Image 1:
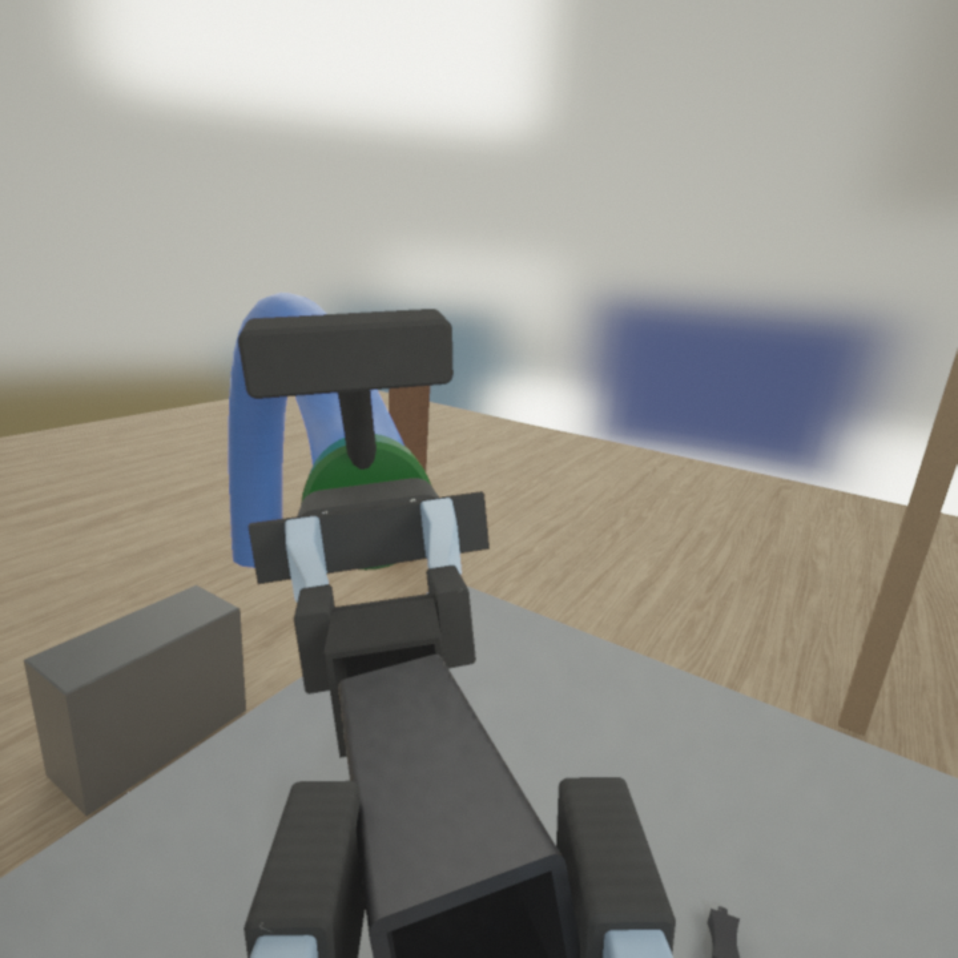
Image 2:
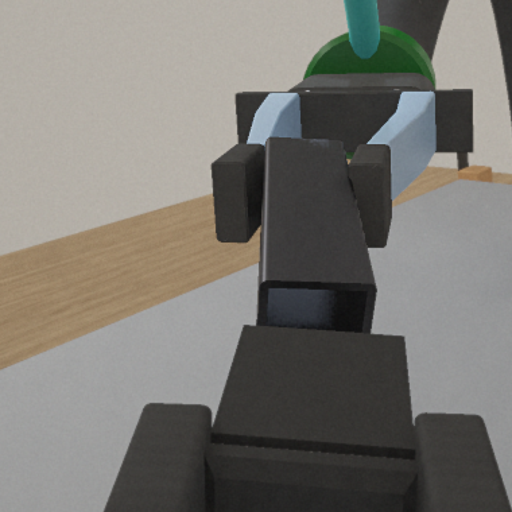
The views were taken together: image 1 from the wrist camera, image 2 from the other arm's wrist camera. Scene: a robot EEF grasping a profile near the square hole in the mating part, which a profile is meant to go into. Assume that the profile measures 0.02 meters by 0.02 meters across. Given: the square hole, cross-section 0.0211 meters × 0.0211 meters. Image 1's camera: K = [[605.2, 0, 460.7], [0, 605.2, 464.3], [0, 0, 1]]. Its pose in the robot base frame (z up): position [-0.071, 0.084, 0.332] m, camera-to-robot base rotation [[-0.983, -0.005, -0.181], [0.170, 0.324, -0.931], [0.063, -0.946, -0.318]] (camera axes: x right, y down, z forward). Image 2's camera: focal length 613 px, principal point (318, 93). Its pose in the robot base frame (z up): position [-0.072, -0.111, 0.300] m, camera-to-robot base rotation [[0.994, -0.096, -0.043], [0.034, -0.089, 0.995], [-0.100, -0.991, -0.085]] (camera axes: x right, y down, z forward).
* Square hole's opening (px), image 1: (390, 697)
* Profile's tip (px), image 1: (399, 716)
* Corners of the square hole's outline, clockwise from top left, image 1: (332, 659), (434, 643), (445, 735), (345, 751)
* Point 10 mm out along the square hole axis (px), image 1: (390, 725)
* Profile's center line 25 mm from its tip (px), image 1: (424, 792)
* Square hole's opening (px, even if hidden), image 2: (321, 395)
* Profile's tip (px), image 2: (314, 329)
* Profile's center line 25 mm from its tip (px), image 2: (307, 245)
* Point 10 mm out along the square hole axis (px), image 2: (325, 352)
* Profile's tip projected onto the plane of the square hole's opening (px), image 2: (308, 379)
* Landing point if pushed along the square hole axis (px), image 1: (398, 683)

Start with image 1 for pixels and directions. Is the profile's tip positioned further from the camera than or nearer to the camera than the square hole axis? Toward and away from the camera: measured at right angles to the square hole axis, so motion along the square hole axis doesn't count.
Nearer

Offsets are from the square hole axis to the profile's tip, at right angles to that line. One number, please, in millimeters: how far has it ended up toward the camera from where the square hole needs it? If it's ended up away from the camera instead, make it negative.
+3 mm

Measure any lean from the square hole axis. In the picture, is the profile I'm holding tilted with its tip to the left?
Yes

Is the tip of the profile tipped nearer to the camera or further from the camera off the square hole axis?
Further

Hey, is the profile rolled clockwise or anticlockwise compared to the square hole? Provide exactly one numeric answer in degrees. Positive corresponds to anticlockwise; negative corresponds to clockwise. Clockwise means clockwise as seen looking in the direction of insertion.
3

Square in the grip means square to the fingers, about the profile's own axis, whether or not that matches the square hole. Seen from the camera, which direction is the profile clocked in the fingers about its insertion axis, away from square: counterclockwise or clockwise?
counterclockwise

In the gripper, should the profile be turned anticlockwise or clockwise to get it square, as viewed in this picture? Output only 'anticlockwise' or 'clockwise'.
clockwise

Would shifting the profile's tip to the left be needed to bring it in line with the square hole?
Yes

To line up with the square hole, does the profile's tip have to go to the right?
No
